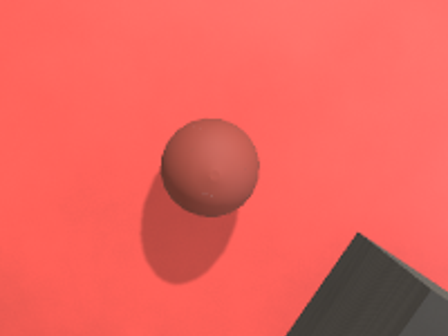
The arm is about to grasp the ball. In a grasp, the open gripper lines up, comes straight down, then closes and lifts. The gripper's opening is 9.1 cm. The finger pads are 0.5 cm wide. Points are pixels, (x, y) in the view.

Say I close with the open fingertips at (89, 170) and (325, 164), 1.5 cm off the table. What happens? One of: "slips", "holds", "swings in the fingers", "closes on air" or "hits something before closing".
holds
